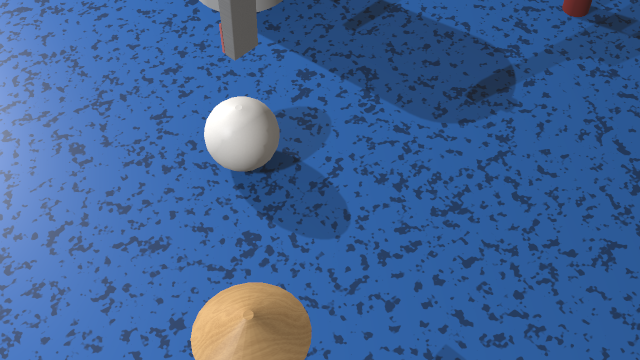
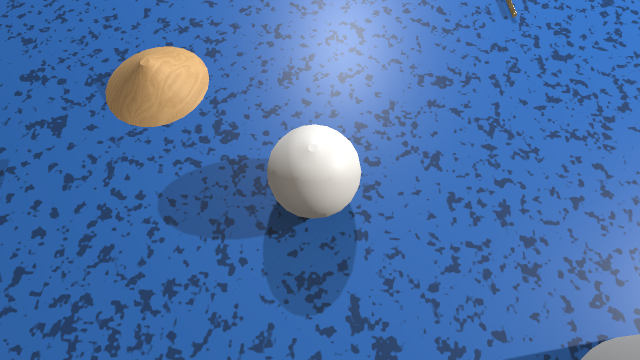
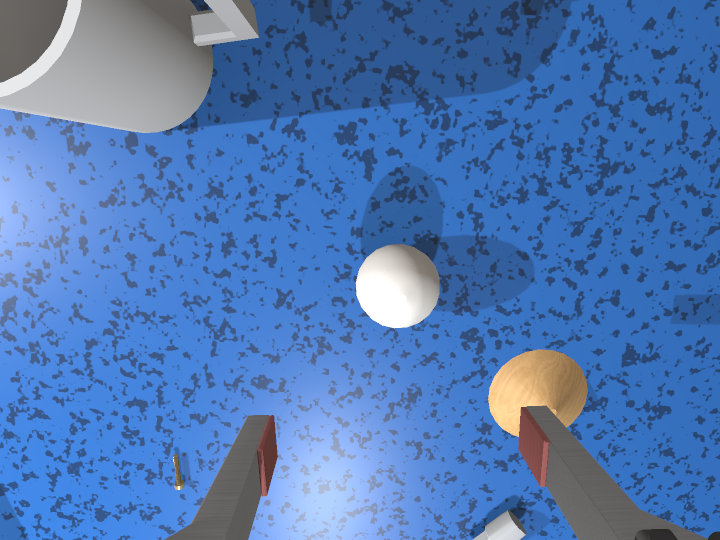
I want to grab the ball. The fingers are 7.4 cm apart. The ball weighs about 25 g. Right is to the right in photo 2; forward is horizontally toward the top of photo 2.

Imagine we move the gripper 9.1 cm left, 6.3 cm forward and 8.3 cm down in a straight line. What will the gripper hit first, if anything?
Nothing
